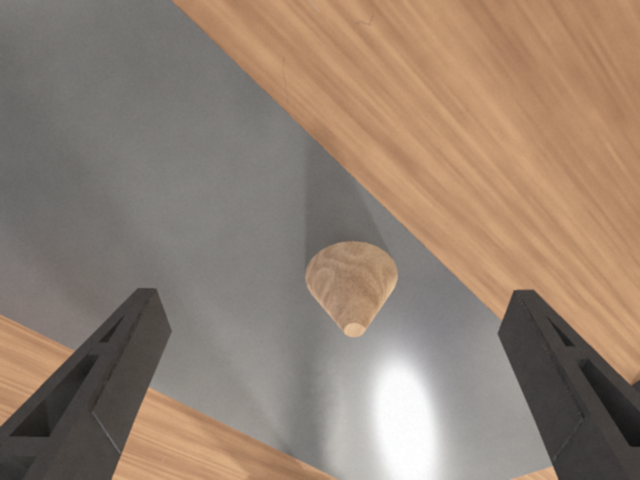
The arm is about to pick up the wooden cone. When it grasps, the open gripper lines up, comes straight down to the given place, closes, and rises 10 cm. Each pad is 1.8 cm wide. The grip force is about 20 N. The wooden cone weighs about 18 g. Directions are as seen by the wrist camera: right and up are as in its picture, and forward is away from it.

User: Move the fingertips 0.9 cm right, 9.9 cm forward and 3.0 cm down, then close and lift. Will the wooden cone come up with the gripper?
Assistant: No
